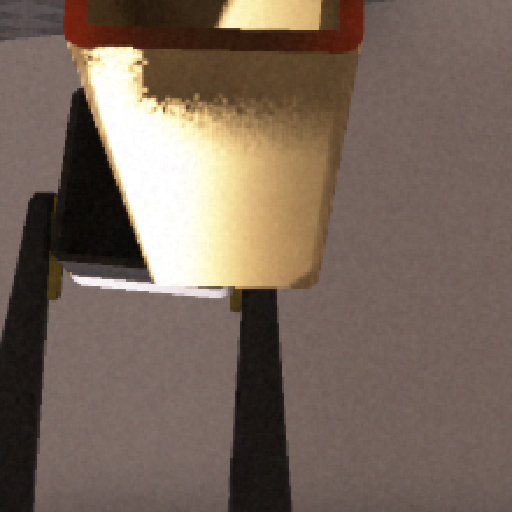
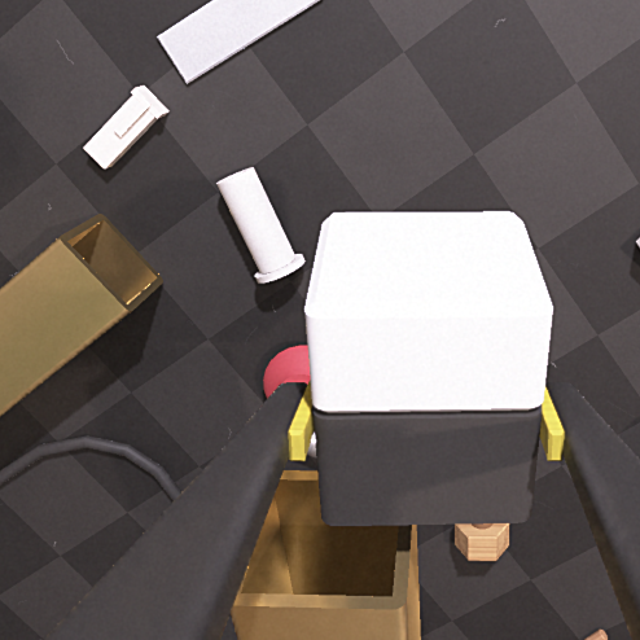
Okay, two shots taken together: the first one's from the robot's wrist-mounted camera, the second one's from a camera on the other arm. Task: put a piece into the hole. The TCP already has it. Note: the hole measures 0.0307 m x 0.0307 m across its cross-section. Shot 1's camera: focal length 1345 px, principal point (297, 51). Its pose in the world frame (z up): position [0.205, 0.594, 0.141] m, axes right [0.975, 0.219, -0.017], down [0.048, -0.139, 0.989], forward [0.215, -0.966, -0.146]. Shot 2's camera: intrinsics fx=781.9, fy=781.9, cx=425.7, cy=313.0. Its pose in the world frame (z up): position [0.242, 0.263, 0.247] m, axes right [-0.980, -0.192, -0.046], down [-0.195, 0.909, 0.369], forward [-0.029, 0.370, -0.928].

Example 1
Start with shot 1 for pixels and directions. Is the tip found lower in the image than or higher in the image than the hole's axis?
lower
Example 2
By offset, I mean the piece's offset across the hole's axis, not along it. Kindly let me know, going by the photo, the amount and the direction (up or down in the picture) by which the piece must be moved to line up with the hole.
Up, 7 mm
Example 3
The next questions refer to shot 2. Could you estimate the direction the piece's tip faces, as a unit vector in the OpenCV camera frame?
[-0.02, -0.82, -0.57]
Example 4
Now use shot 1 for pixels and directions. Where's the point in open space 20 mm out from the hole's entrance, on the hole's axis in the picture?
(142, 157)
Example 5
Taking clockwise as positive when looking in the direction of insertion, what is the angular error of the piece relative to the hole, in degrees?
-4°
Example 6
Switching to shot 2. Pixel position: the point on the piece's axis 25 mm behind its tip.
(338, 616)
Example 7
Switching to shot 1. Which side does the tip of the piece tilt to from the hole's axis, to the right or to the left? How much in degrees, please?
right, 1°
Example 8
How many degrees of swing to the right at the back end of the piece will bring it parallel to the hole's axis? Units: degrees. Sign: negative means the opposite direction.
1
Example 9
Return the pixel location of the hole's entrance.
(149, 179)
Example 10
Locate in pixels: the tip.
(237, 204)
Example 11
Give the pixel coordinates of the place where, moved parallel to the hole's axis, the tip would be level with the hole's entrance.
(237, 216)
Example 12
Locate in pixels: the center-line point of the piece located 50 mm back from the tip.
(231, 113)
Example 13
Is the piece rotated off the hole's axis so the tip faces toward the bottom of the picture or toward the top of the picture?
down
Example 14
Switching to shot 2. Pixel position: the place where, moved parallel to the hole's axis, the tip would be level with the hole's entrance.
(323, 476)
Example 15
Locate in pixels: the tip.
(327, 533)
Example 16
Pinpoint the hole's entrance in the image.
(424, 454)
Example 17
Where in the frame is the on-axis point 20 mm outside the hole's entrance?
(423, 536)
